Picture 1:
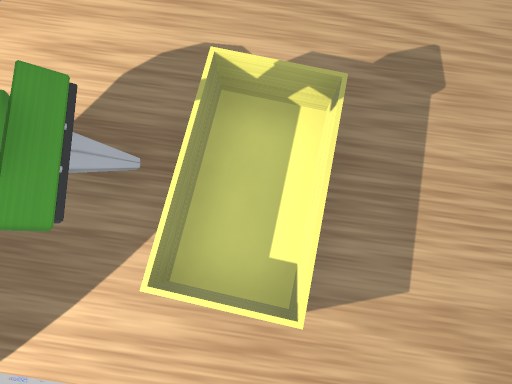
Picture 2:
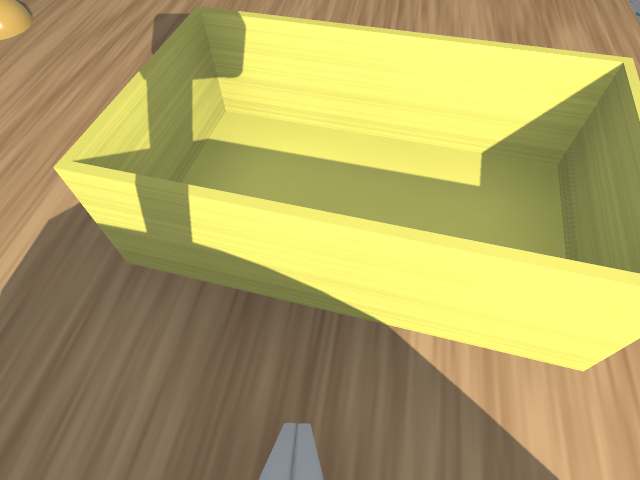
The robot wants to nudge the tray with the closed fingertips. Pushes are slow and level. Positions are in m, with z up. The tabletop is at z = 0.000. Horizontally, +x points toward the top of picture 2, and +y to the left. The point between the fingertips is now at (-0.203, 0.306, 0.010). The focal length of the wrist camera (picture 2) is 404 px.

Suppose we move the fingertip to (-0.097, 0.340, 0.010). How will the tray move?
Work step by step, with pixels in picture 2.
The push goes from (297, 433) to (234, 189).
In picture 2, it goes mostly up.
The center of mass is at (364, 179). Projected to the push's height, it's at (362, 197).
The push's line passes left of the center of mass.
Pushing up, left of the center of mass, turns it clockwise.
Answer: It slides, and turns clockwise by about 25° (seen from above).

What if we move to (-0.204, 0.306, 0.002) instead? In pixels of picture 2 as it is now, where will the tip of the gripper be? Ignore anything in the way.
(298, 440)
